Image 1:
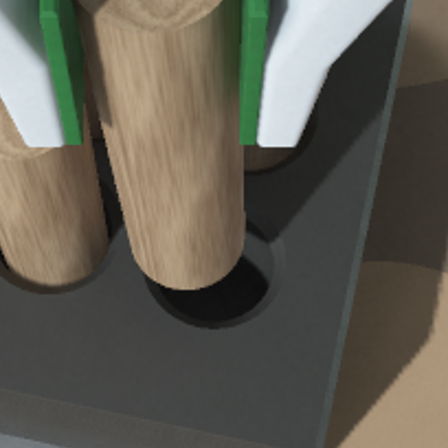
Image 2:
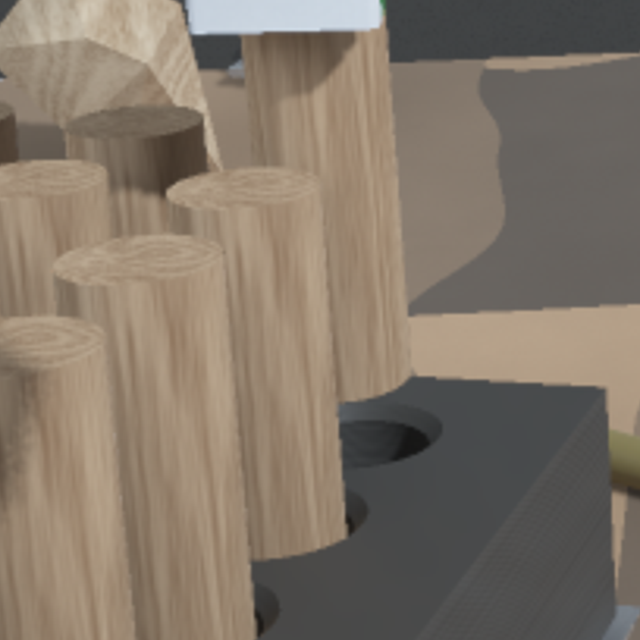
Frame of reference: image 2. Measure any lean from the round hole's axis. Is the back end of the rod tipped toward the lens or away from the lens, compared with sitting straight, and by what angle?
Toward the lens, 2.5°
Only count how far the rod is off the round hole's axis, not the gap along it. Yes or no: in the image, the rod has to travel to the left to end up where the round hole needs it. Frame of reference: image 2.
No
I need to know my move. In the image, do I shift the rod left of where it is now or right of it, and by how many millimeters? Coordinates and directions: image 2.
Right of it, 0.8 mm
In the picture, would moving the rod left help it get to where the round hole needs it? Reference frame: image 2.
No
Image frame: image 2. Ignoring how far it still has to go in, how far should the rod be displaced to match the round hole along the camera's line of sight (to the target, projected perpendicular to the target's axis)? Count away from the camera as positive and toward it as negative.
+4.0 mm
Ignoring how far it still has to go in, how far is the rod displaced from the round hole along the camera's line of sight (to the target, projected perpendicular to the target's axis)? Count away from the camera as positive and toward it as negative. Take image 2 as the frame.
-4.0 mm
